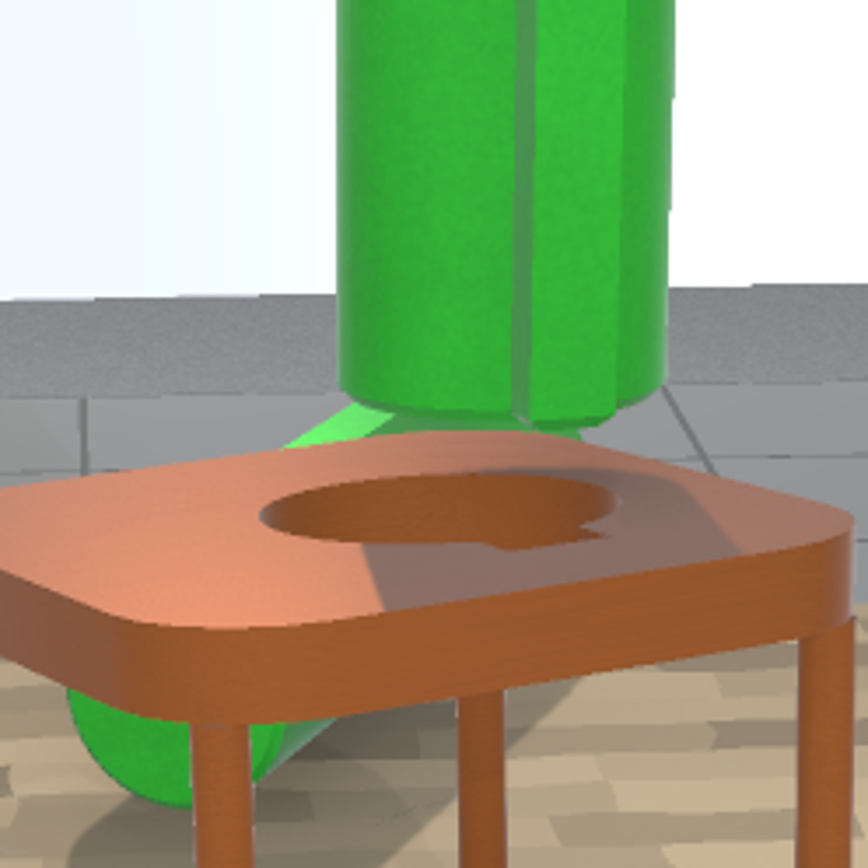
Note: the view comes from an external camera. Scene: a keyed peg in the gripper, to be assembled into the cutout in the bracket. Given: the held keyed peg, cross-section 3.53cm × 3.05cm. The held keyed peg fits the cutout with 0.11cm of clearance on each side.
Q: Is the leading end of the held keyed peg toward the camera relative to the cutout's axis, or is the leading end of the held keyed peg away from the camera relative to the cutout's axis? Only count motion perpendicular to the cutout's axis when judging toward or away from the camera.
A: Away
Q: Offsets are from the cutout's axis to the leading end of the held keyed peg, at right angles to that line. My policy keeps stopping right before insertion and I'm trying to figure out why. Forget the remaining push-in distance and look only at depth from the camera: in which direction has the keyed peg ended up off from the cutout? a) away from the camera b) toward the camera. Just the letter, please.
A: a
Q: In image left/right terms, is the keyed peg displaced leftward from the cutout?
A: No
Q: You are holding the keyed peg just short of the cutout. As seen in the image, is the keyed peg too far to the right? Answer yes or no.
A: Yes
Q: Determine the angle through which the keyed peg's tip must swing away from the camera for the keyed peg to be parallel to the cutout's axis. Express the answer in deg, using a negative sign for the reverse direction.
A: -1
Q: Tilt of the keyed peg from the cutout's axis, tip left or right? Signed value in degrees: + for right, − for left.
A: -2
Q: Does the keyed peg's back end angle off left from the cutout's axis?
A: No
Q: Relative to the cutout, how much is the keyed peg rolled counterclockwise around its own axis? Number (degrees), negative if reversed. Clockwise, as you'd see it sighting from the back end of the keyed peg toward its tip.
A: -12
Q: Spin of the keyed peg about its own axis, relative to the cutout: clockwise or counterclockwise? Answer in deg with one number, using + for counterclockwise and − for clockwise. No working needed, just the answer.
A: -12
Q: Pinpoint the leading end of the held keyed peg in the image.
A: (500, 392)
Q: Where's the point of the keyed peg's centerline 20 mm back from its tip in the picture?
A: (503, 171)
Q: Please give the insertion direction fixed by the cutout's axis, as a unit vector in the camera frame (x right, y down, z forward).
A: [0.06, 0.93, 0.37]
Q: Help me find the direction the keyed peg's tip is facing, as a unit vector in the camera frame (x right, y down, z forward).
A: [0.03, 0.92, 0.39]
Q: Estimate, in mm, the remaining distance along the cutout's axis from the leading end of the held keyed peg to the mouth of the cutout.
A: 7.2 mm
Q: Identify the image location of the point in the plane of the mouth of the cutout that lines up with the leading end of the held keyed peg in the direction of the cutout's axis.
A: (501, 470)
